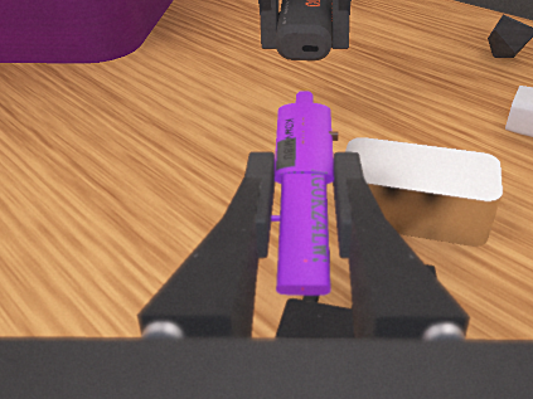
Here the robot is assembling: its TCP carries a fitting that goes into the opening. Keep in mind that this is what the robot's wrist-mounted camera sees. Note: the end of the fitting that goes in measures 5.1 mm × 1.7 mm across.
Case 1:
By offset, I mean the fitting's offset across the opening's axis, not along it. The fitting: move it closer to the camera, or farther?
Farther

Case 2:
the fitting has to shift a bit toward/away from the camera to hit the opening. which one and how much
away, 1.5 mm

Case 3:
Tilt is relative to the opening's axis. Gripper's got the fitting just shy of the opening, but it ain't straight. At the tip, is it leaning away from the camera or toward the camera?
Toward

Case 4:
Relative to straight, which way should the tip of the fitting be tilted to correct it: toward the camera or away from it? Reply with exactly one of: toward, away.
away

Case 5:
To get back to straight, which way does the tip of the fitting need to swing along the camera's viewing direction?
Away from the camera

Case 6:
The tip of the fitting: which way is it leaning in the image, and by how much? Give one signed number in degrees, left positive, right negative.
2°

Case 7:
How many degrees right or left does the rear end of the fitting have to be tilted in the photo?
2° left.

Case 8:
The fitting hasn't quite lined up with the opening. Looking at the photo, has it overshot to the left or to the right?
It has overshot to the left.
